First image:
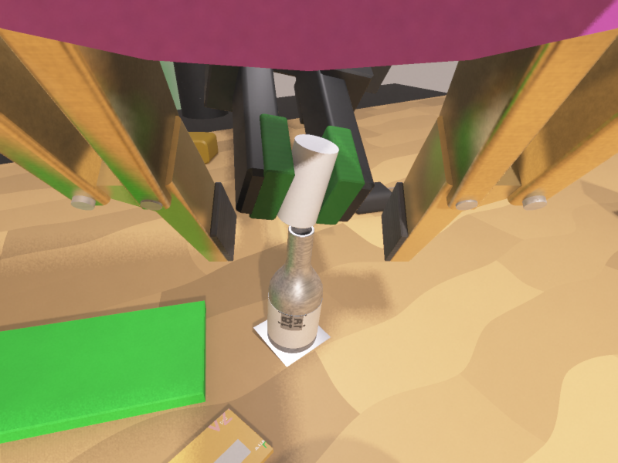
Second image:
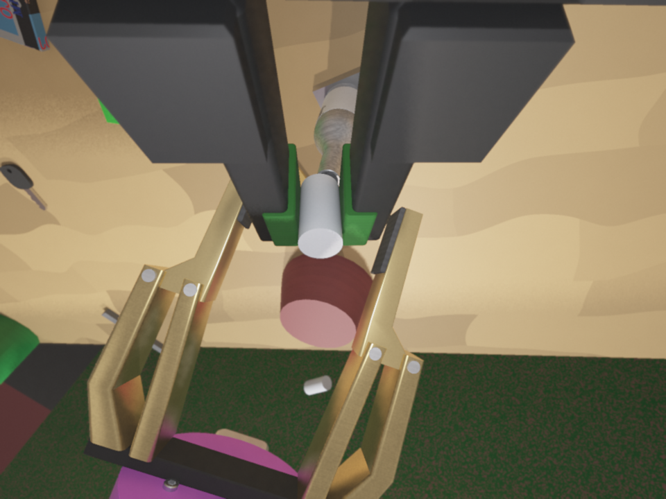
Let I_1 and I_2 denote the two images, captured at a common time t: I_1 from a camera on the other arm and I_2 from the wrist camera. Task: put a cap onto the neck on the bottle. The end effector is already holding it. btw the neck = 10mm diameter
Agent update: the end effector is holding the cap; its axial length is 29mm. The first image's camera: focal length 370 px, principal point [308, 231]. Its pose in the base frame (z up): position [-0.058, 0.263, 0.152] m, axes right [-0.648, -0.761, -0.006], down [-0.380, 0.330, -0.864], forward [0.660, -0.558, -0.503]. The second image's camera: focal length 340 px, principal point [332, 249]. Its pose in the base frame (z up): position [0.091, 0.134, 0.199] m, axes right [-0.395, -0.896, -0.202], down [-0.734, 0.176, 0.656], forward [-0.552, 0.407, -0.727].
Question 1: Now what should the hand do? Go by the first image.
Swing the cap's rear end 10° left and 3° closer to the camera, pivoting on its leading end. Shift the cap 2 mm right and 1 mm farther from the camera. Then push it straight on.
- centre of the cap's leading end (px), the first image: [296, 217]
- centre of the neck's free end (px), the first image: [301, 228]
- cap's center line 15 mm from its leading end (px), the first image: [306, 181]
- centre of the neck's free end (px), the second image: [328, 180]
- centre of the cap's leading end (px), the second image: [319, 189]
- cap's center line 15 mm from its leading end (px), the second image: [320, 215]
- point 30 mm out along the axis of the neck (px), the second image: [314, 234]
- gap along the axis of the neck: 6 mm
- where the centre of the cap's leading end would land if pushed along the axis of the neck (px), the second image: [322, 180]
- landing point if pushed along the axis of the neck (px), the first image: [295, 229]

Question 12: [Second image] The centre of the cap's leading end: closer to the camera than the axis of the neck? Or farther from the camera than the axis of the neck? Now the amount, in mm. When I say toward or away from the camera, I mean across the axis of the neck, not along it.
1 mm farther

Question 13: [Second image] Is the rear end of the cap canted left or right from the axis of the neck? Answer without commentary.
right

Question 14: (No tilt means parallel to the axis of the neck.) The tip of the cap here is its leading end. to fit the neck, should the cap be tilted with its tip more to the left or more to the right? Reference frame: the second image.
right
